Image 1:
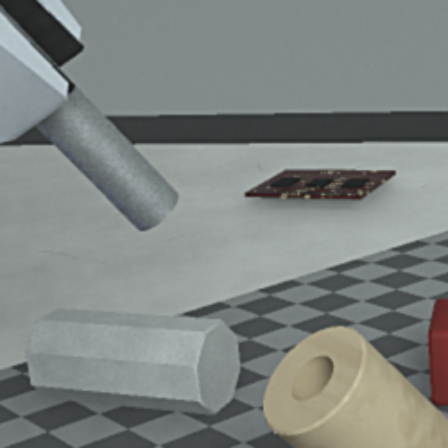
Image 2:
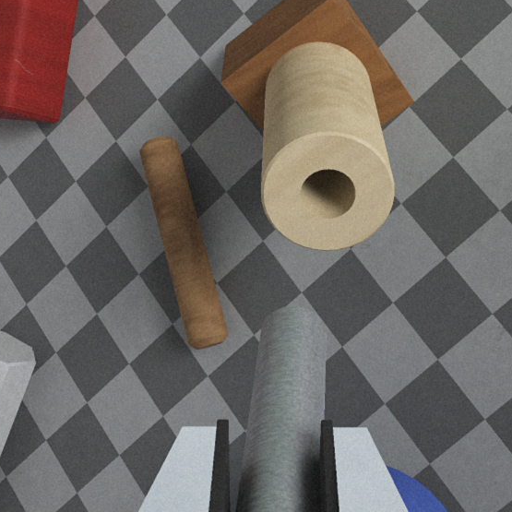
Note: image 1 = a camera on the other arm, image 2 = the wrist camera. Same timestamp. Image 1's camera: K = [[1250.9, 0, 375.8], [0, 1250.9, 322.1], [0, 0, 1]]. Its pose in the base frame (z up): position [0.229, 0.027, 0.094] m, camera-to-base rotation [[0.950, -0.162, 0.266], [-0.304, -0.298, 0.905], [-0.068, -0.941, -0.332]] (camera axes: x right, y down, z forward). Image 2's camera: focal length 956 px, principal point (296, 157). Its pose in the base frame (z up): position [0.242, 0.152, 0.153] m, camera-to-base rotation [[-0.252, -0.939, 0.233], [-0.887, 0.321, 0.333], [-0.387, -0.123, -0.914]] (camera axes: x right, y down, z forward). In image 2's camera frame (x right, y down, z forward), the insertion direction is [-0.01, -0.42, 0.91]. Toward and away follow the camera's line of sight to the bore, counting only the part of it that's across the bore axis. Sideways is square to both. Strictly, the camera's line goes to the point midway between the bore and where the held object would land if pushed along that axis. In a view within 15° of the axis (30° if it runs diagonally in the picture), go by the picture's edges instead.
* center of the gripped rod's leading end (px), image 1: (157, 210)
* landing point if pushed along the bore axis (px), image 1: (311, 352)
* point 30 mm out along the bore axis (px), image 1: (175, 254)
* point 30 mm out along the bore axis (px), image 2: (339, 313)
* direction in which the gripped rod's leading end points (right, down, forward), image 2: [0.04, -0.40, 0.92]
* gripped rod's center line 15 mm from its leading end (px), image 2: (286, 422)
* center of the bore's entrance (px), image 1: (312, 378)
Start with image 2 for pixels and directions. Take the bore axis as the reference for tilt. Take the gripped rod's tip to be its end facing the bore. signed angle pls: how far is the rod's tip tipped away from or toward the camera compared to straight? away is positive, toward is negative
+2°
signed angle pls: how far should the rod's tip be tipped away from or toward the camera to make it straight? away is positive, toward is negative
-2°
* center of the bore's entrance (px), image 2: (327, 194)
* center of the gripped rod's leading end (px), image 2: (293, 334)
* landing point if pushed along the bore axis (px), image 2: (291, 193)
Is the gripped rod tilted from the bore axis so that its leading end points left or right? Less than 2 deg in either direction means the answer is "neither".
right
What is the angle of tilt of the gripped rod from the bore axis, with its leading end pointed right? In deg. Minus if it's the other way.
3
